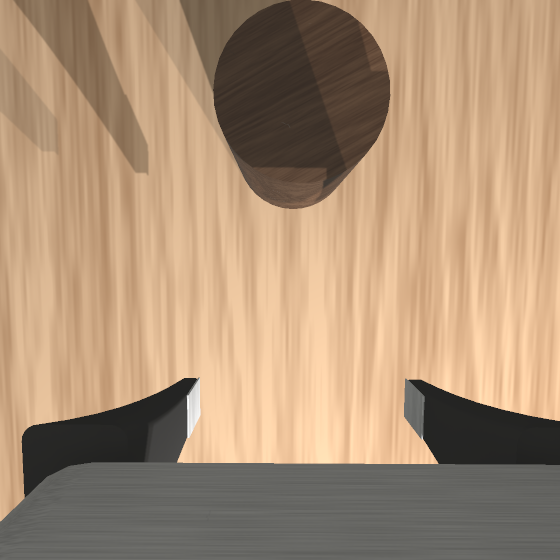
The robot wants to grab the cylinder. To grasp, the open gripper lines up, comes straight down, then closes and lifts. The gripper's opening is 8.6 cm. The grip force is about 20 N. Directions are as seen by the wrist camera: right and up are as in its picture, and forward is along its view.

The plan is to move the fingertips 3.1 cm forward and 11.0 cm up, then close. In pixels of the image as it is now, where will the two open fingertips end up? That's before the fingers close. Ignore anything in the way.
[214, 158] and [383, 159]

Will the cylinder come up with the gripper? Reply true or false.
true
